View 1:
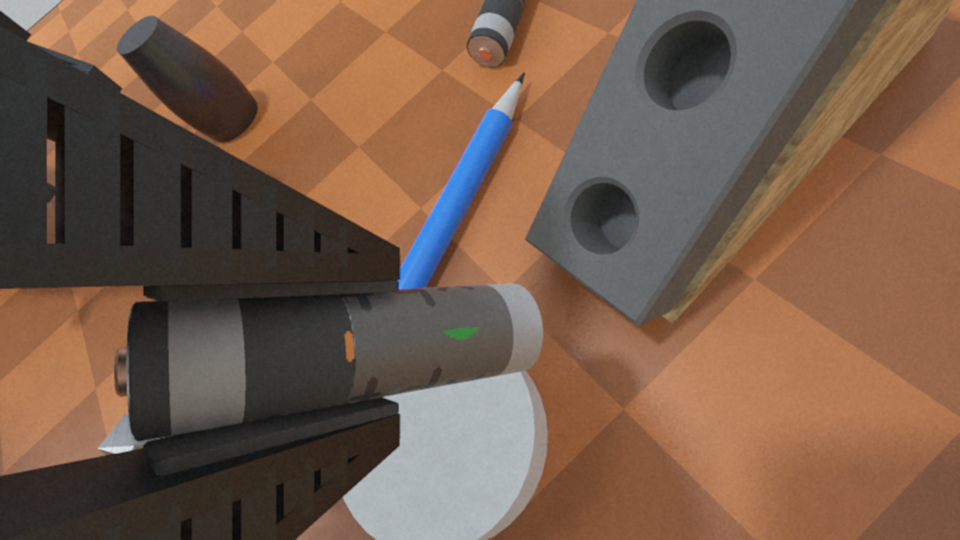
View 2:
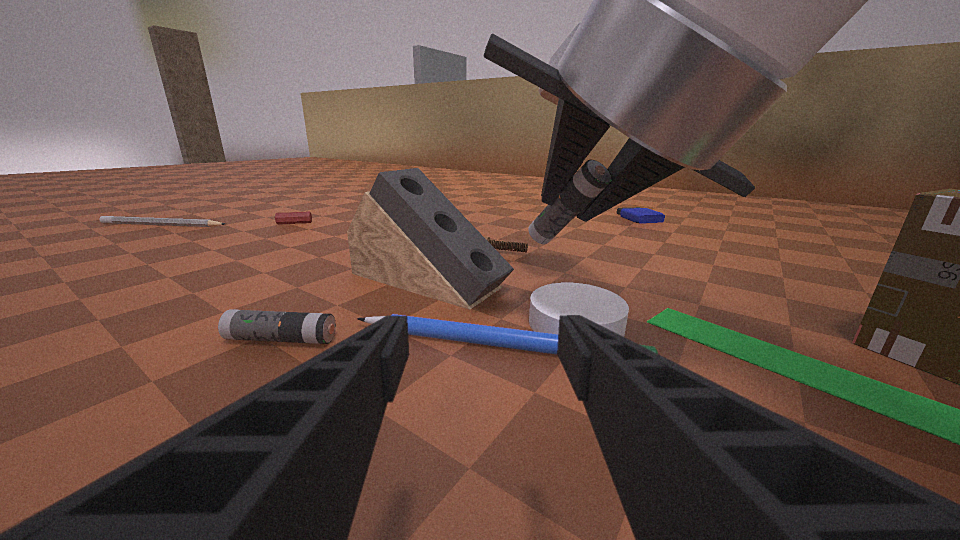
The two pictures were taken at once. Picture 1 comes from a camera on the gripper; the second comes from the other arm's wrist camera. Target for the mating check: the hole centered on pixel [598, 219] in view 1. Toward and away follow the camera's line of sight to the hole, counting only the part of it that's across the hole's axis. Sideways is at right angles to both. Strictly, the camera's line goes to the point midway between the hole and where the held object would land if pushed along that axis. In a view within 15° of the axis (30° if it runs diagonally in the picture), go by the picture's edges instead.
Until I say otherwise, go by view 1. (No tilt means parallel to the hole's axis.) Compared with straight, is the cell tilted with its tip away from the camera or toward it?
It's tilted with its tip toward the camera.
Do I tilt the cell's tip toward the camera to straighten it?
No.
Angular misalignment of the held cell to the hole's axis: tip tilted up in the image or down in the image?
Down
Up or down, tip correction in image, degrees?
Up 7°
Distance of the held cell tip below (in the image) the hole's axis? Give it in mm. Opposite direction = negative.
+17
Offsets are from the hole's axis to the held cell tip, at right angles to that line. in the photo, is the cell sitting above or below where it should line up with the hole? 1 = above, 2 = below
2
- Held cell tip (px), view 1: (515, 327)
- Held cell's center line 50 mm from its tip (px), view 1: (132, 370)
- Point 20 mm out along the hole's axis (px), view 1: (544, 222)
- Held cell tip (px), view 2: (539, 233)
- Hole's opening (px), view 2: (482, 260)
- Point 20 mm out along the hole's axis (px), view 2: (501, 236)
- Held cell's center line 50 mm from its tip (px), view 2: (599, 171)
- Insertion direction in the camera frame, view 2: [-0.52, 0.62, 0.59]
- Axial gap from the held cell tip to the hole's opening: 32 mm
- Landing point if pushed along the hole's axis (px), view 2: (506, 270)
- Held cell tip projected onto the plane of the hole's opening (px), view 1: (609, 296)
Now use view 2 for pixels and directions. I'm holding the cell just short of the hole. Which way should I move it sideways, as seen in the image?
Left.
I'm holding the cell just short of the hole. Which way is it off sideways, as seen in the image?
Right.
